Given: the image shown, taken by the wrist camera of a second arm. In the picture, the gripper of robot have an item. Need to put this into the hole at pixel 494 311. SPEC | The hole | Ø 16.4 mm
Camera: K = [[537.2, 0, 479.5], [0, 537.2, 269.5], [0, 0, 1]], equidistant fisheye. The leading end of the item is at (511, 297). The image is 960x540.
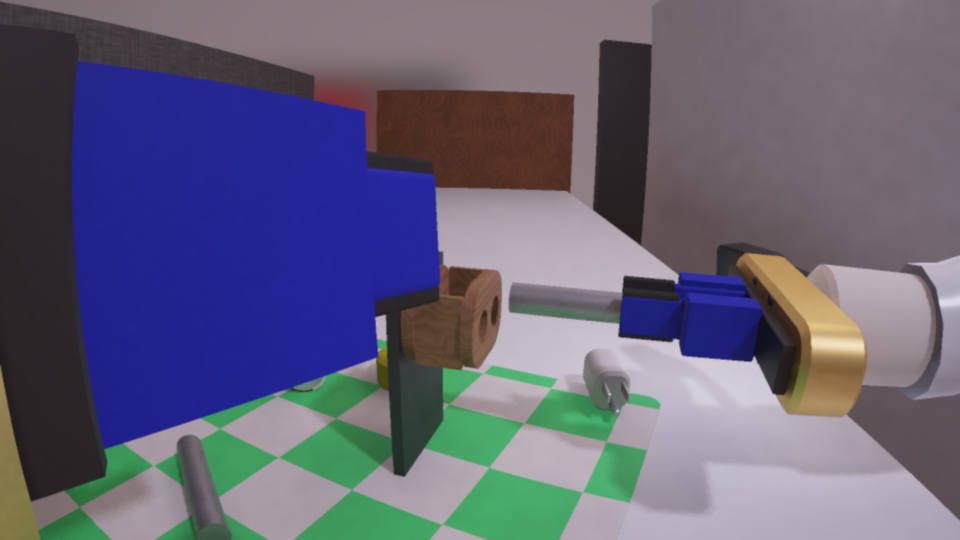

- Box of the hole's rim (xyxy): [490, 295, 498, 326]
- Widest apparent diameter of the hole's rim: 32 px
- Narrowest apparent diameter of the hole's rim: 7 px
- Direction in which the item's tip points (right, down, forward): [-0.96, -0.09, 0.25]
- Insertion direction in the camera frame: [-0.96, -0.09, 0.25]
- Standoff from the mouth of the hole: 7.8 mm
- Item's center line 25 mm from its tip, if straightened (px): (559, 302)
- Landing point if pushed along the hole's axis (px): (496, 295)

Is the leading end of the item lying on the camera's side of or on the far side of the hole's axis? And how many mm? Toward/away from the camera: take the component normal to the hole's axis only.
Hard to tell from this view: somewhere between 3.0 mm to the camera's side and 8.0 mm to the far side. A closer look or another angle would help.

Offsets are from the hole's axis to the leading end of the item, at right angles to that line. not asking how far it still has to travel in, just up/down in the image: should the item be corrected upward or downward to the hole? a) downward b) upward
a

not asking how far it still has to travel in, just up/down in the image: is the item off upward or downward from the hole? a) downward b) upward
b
